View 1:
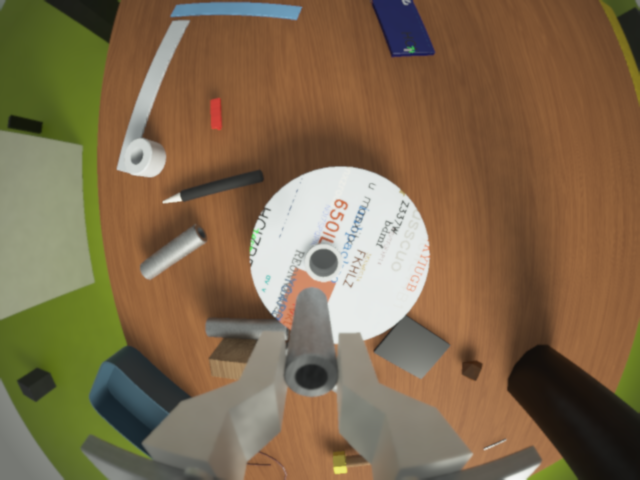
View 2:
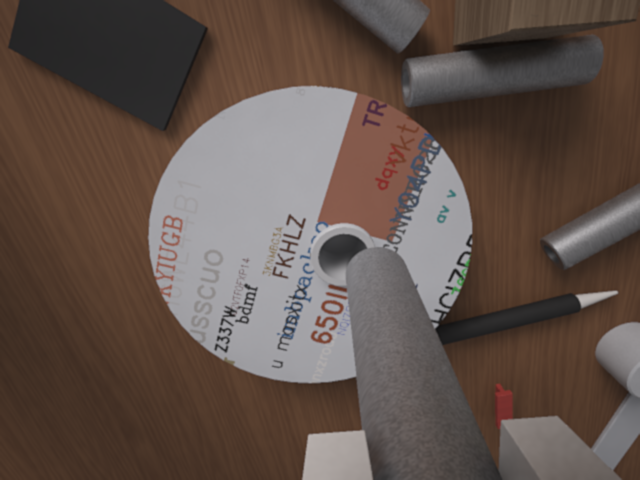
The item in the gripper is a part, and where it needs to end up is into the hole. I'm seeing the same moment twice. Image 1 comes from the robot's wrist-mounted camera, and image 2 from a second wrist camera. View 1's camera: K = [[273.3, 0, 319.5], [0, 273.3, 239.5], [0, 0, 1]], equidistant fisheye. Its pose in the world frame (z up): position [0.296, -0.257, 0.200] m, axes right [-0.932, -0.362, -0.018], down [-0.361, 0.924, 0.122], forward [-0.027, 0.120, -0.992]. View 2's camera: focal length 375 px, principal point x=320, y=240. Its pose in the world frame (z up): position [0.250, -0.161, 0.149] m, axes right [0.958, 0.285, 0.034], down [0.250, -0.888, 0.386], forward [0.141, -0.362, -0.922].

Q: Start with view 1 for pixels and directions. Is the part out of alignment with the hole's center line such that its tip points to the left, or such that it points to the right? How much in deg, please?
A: left, 2.5 degrees
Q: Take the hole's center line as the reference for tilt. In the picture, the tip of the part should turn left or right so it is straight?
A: right
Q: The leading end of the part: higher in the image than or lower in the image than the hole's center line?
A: lower
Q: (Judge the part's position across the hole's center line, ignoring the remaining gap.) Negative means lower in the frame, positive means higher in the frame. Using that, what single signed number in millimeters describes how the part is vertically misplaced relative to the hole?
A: -13.9 mm
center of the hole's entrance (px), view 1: x=323, y=262
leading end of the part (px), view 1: x=311, y=302
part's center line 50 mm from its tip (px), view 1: x=311, y=345
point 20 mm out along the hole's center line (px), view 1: x=323, y=269
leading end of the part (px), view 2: x=376, y=275
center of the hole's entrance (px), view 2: x=343, y=257
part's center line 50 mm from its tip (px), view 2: x=414, y=416
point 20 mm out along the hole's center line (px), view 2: x=348, y=281
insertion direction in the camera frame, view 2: [-0.03, -0.39, 0.92]
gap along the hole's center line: 42.6 mm
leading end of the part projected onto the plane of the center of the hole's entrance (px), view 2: x=357, y=224
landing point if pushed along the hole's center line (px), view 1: x=314, y=281
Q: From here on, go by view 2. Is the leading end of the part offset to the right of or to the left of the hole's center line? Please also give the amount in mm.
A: right, 9.0 mm
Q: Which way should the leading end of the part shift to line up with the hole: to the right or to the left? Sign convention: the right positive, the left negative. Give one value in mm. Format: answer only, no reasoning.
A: -9.0
